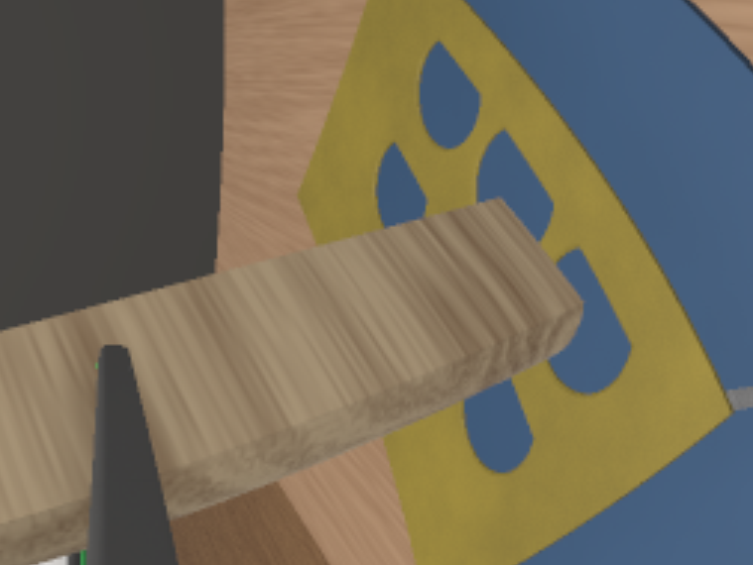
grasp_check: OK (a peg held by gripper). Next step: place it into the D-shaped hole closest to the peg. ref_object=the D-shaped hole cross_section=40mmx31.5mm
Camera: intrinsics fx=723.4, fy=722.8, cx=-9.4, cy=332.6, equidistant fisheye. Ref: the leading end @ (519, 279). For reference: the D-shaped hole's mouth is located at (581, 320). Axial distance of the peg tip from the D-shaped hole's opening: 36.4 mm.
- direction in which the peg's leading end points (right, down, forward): [0.96, -0.26, 0.14]
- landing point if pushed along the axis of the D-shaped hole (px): (612, 280)
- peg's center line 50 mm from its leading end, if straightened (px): (346, 278)

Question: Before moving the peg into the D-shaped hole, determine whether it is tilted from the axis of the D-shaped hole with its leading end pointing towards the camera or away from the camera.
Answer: away

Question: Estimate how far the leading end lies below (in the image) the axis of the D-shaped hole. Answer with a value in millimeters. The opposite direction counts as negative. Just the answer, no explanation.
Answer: -11

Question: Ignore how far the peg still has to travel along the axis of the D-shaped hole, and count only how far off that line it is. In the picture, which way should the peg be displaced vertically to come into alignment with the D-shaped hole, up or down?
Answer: Down

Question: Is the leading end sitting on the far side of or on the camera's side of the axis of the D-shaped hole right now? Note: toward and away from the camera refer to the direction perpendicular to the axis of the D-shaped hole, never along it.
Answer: camera's side

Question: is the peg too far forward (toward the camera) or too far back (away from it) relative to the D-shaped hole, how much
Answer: too far forward, 13 mm

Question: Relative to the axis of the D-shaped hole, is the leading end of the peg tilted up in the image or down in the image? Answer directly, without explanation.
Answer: up
